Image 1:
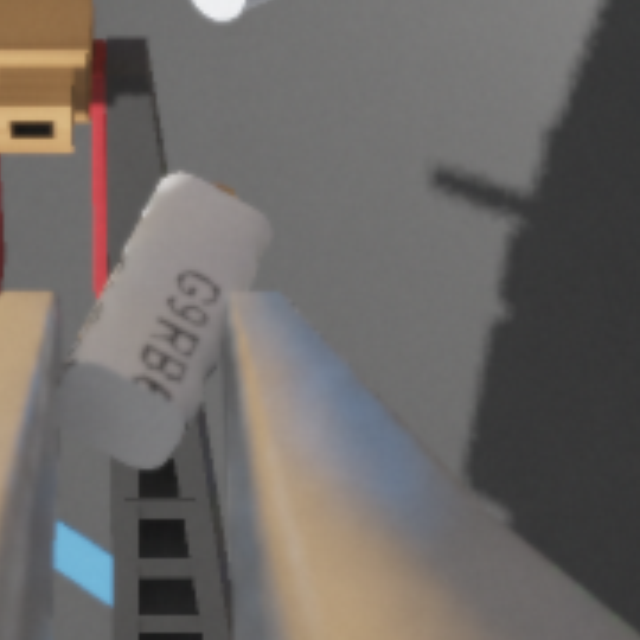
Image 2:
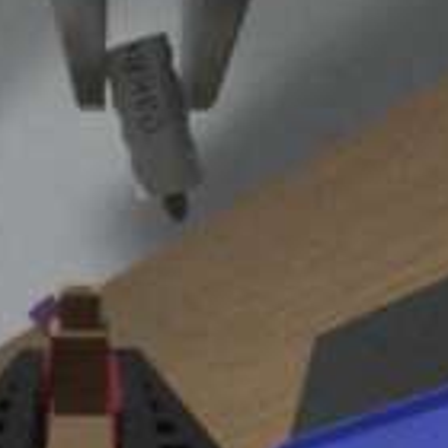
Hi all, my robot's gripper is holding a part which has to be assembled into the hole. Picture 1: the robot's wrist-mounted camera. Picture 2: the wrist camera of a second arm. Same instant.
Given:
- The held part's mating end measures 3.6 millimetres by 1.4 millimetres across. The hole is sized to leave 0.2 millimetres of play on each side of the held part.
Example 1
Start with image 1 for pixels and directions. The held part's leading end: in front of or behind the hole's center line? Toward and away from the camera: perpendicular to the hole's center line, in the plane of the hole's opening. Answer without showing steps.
in front
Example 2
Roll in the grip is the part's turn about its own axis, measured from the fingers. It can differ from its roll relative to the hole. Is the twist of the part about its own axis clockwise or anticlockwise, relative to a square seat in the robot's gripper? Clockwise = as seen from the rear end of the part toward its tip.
clockwise
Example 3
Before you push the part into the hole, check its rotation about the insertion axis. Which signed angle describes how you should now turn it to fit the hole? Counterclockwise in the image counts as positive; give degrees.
+23°
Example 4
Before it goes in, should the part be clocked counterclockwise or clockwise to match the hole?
counterclockwise
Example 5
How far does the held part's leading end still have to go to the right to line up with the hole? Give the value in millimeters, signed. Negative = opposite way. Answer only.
-18
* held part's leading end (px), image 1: [225, 188]
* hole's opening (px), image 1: [32, 129]
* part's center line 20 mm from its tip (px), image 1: [158, 329]
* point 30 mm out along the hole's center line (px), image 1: [12, 339]
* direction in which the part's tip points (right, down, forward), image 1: [0.30, -0.61, 0.73]
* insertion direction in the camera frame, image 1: [0.00, -0.65, 0.76]
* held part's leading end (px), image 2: [180, 221]
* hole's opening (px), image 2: [79, 289]
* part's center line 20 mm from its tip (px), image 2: [150, 107]
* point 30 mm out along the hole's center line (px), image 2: [79, 115]
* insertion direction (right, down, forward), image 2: [0.00, 0.91, 0.42]
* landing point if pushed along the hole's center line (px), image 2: [176, 285]
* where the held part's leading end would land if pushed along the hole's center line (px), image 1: [219, 113]
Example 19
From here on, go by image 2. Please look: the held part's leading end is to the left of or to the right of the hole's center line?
right
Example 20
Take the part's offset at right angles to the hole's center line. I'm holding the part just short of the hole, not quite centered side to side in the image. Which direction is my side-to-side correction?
Leftward.
